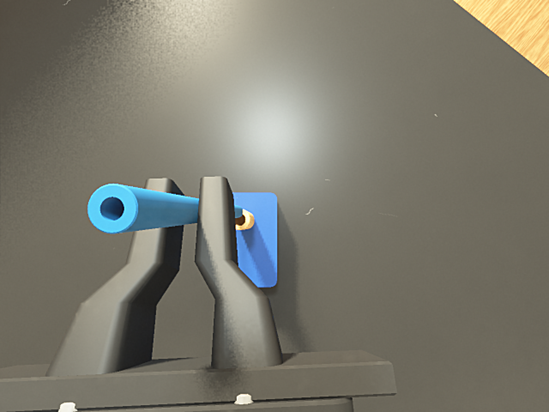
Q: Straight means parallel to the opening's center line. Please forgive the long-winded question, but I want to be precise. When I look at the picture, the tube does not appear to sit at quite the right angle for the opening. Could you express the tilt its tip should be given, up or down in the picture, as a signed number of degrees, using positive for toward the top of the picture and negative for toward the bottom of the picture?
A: -2.7°
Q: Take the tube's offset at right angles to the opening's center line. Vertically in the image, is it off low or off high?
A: High
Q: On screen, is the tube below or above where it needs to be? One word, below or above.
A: above
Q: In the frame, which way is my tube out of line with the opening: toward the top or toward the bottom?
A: top
